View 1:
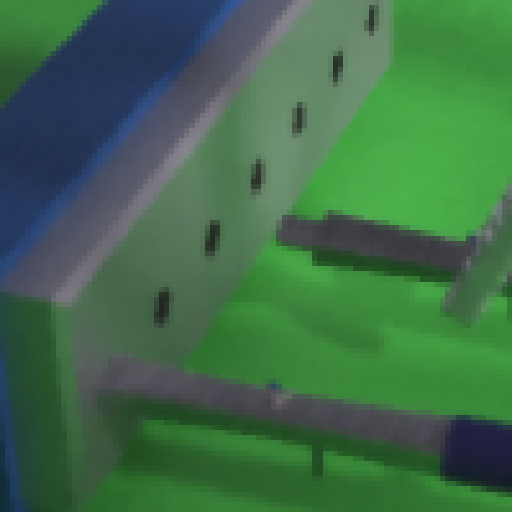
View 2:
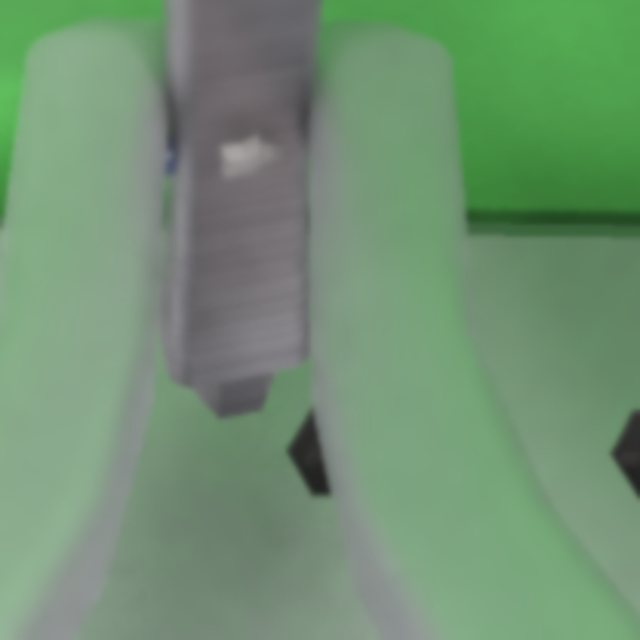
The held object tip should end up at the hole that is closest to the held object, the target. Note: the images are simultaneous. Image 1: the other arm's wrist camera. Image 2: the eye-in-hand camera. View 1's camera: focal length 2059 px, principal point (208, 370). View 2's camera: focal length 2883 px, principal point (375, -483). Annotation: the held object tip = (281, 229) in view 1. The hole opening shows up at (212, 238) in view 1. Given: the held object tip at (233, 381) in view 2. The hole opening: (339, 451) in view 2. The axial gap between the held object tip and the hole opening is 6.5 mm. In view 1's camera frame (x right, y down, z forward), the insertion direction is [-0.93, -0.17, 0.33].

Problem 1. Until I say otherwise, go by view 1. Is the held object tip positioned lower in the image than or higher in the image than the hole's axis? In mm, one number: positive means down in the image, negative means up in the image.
-2.2

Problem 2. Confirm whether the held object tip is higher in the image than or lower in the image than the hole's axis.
Higher

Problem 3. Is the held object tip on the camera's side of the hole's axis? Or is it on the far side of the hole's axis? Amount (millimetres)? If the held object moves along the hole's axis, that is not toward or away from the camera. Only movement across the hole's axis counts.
4.4 mm to the far side

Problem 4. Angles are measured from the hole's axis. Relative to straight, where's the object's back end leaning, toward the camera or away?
It's leaning away from the camera.

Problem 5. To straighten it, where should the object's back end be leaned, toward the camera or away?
It should be leaned toward the camera.

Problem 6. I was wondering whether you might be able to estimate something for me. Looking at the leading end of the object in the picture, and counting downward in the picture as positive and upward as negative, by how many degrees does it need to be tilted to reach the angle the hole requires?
+1.6°

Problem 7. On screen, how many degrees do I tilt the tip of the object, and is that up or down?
1.6°, down

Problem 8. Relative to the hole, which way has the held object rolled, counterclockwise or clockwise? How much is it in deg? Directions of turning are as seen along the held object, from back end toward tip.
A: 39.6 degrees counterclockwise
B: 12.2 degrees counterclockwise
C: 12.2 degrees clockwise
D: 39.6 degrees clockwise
B
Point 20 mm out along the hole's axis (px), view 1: (382, 266)
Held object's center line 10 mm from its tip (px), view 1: (365, 245)
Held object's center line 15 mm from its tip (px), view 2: (236, 218)
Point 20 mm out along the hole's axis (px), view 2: (363, 264)
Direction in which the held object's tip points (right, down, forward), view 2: [-0.05, 0.66, 0.75]
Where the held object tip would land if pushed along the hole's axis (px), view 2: (230, 437)
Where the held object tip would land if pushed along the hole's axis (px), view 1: (228, 221)

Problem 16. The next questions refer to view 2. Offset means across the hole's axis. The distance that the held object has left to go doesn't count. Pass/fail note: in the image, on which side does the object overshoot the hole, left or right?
Left
